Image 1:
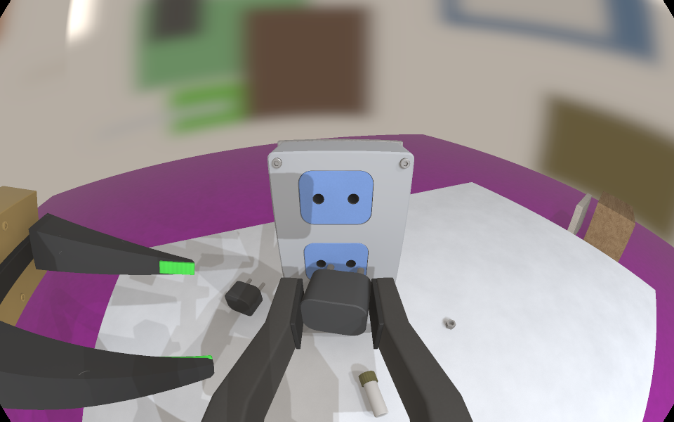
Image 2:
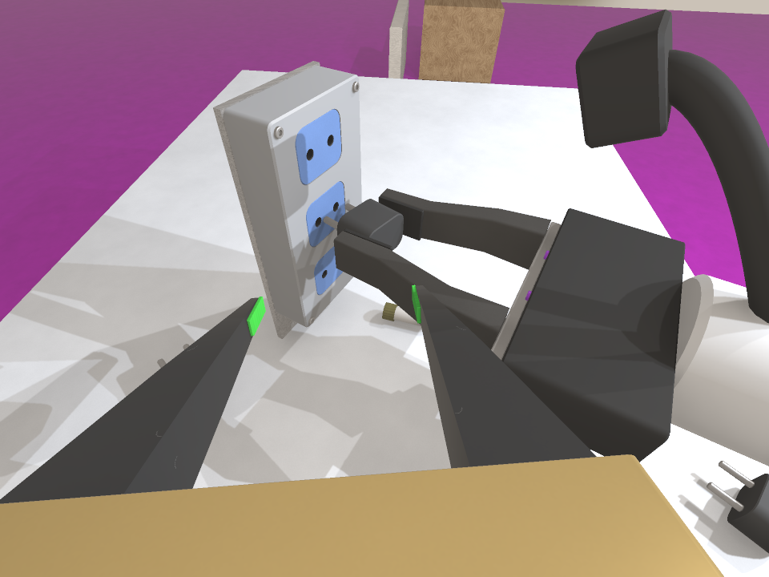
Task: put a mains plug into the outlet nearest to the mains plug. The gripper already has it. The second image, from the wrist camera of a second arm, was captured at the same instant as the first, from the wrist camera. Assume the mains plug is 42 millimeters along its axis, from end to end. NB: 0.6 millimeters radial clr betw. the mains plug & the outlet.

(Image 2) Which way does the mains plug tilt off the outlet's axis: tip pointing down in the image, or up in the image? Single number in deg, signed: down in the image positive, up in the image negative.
-7
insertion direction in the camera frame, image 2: [-0.87, -0.37, 0.33]
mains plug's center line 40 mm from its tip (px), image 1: (333,316)
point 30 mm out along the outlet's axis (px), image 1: (335,298)
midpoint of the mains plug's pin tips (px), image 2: (336,212)
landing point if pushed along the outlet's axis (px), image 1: (345,265)
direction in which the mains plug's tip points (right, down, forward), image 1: [0.18, -0.44, 0.88]

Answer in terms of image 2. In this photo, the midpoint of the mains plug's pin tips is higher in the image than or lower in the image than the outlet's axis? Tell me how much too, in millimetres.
higher, 3 mm

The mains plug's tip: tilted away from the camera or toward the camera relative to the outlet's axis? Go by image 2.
away

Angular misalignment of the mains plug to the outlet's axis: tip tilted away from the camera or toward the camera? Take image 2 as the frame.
away
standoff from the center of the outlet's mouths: 2 mm
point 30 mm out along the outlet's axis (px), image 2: (367,229)

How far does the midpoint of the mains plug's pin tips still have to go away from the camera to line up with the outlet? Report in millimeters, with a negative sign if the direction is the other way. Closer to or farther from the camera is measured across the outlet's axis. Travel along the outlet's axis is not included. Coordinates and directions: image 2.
-6

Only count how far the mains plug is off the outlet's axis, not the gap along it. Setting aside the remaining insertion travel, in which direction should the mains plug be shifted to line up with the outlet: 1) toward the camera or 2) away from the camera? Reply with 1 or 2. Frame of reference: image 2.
1
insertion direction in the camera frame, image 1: [0.00, -0.45, 0.89]
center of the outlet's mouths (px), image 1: (336,263)
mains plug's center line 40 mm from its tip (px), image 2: (383,238)
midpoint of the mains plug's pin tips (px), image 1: (346,267)
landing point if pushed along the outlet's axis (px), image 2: (333,211)
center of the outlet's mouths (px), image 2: (327,214)

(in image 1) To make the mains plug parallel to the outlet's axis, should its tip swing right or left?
left

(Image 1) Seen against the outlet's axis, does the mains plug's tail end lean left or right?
left
